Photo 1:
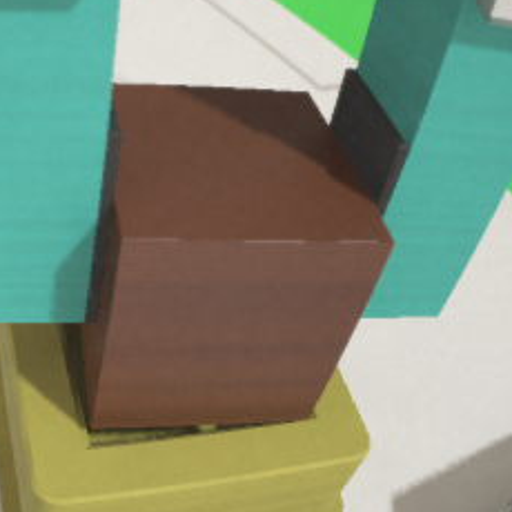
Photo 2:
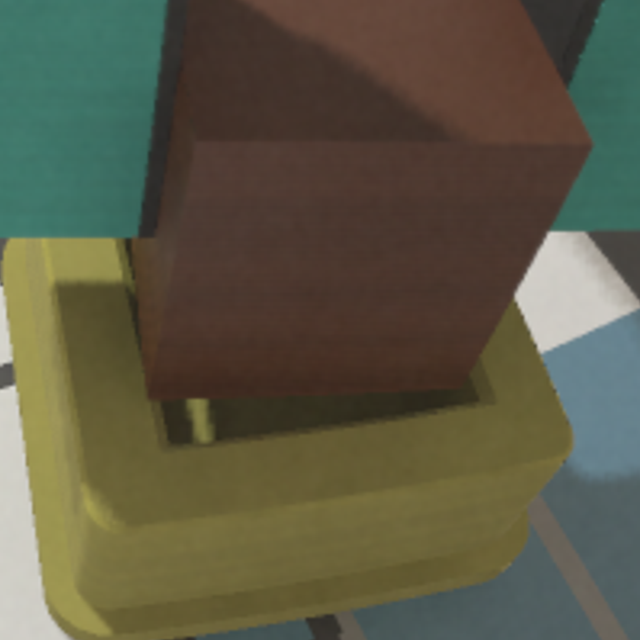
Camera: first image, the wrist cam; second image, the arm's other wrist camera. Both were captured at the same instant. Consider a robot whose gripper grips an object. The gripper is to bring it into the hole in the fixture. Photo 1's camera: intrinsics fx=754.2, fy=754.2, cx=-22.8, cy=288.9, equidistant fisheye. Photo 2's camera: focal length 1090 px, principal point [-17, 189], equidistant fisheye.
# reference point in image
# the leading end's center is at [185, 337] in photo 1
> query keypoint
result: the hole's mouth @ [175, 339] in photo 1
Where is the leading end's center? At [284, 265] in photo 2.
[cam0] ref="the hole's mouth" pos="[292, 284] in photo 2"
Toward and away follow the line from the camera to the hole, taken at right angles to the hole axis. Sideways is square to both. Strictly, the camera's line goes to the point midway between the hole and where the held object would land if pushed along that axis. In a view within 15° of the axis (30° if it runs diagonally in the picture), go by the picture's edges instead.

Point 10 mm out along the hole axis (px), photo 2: [322, 189]
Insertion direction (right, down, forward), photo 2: [0.01, 0.68, 0.74]
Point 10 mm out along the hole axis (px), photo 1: [193, 270]
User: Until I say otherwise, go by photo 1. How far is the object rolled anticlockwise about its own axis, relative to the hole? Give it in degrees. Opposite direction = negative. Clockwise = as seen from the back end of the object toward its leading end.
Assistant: -6
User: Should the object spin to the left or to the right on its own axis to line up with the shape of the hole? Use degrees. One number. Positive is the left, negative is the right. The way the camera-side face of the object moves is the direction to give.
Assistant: -6
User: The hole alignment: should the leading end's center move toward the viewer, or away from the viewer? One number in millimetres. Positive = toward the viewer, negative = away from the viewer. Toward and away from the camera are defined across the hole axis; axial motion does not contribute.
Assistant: 0
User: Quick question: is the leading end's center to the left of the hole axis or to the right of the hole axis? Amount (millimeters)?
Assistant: Right, 1 mm
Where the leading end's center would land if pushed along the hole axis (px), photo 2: [281, 275]
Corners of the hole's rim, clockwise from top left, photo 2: [112, 181], [384, 159], [484, 395], [170, 440]
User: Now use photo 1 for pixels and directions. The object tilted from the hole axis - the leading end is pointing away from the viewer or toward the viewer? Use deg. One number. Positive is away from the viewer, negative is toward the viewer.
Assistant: 0
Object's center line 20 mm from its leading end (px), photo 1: [225, 183]
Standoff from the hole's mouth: 1 mm
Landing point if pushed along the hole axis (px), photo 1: [183, 344]
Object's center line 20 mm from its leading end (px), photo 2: [346, 49]
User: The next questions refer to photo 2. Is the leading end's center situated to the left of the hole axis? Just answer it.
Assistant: Yes
